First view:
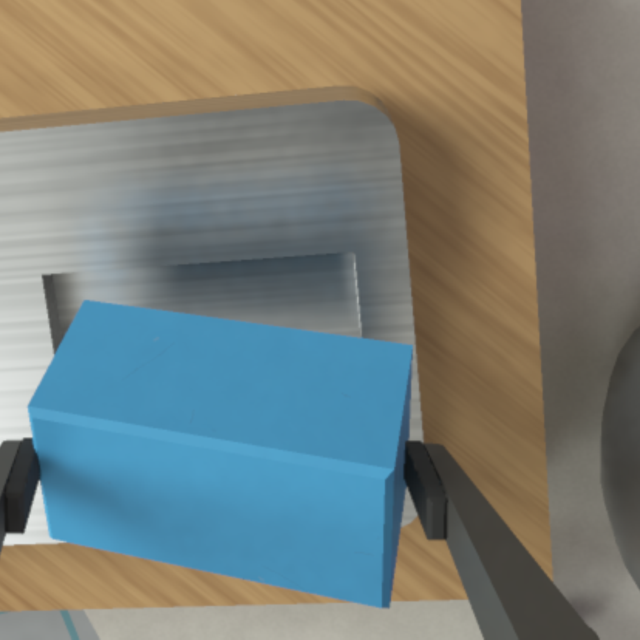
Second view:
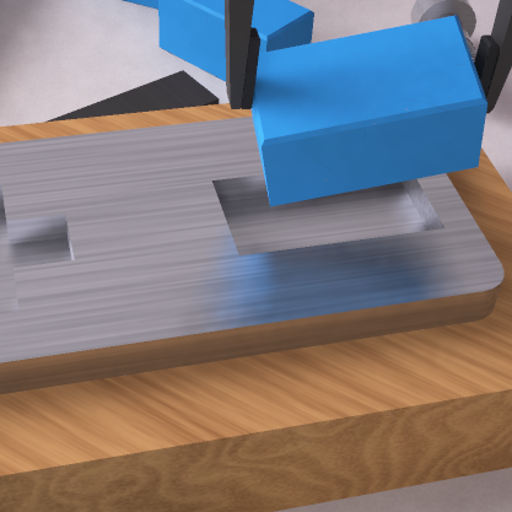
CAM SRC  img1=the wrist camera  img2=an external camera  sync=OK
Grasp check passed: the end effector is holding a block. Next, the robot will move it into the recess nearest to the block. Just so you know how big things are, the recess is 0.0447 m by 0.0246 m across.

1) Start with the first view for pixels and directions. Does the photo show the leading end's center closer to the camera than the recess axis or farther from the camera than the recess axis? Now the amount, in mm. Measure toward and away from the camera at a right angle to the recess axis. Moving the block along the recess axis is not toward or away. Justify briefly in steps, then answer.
The first view: leading end at (245, 383), recess at (204, 343)
The second view: leading end at (362, 145), recess at (326, 204)
Let g be the gap along the axis, d the offset away from the first view's camera, and s the offset to the right in the first view
s ≈ 6.2 mm
In the first view it looks 4.2 mm out along the axis: 0.44 g + 0.9 d - 0.04 s = 4.2
In the second view it looks 12.9 mm out along the axis: 0.77 g - 0.62 d + 0.12 s = 12.9
Solving: g = 14.2 mm, d = -2.0 mm
=> Closer, 2.0 mm
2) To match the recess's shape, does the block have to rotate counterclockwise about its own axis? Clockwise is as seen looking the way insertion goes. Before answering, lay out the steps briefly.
Across its leading end, its midline runs from (100, 360) to (404, 407)
Matched to the recess, that would run from (102, 372) to (403, 395)
So it's rolled about 6° clockwise
=> Yes
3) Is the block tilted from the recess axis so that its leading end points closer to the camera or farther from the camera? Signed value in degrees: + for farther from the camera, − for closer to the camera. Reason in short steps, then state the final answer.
If it were straight, the block would be seen about 28° from end-on
It's seen about 45° from end-on
Its back end leans 45 - 28 = 17° farther from the camera, so its leading end points closer to the camera
=> -17
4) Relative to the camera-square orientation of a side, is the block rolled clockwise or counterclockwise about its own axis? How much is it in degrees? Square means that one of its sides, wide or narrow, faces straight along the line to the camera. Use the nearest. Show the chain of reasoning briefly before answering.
Across its leading end, its midline runs from (100, 360) to (404, 407)
Square to the camera, that would run from (101, 331) to (397, 438)
So it's rolled about 15° counterclockwise
=> Counterclockwise, 15°
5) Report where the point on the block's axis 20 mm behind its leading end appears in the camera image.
(208, 500)
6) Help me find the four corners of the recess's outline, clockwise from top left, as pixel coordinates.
(41, 274), (354, 251), (368, 412), (65, 428)
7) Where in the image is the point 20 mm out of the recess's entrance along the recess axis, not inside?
(194, 413)
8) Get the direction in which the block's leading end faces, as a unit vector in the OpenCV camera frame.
[0.31, -0.47, 0.83]
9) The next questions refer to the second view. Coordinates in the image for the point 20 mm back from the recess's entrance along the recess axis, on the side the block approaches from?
(337, 127)
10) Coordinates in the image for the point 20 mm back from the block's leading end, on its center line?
(361, 82)
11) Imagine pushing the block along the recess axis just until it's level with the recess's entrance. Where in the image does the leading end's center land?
(354, 198)
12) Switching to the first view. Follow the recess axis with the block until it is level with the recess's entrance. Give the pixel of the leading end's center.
(248, 336)
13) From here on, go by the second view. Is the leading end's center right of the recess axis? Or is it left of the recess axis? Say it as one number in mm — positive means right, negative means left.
5.7
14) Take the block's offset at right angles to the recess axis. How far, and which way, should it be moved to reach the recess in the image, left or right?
5.7 mm left
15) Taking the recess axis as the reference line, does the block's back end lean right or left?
Left
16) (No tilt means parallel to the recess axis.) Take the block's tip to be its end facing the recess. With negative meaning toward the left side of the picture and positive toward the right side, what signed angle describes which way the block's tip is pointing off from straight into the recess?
+6°
